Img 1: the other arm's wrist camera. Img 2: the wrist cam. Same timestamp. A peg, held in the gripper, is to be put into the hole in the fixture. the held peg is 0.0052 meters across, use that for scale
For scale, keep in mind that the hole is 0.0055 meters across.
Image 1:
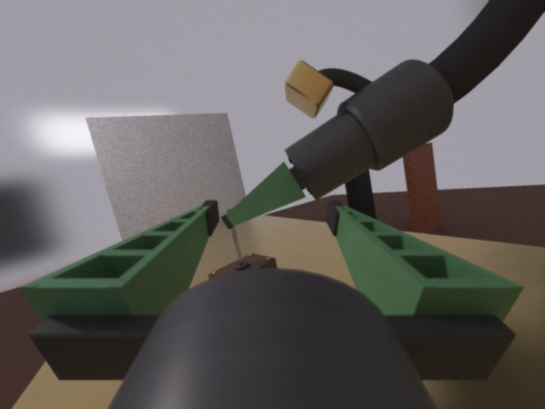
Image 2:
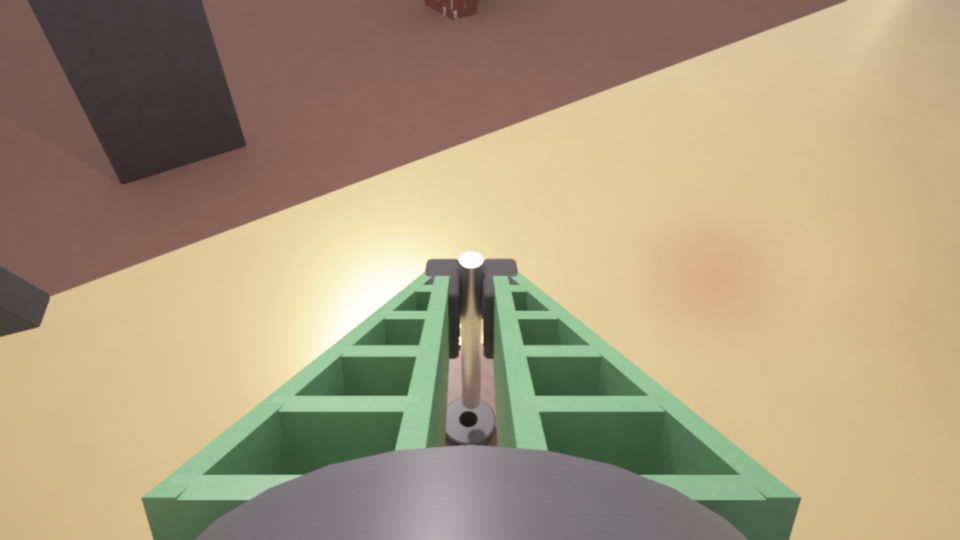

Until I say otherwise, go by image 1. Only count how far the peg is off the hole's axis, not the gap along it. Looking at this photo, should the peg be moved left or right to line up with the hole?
It should be moved right.
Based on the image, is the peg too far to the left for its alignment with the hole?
Yes
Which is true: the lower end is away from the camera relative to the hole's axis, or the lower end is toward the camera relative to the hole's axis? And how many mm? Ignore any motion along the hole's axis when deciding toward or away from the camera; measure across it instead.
away, 1.2 mm
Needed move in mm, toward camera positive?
1.2 mm
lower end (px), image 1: (239, 257)
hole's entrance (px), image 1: (241, 263)
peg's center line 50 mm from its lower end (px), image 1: (229, 213)
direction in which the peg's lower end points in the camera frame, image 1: [0.20, 0.97, 0.12]
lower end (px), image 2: (471, 401)
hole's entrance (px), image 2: (468, 419)
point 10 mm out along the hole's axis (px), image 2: (468, 399)
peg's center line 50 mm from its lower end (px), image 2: (471, 273)
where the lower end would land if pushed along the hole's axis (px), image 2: (471, 415)
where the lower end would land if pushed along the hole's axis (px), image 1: (241, 263)
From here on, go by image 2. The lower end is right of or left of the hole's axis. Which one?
right
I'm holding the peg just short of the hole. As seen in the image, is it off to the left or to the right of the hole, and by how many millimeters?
To the right, 0.9 mm
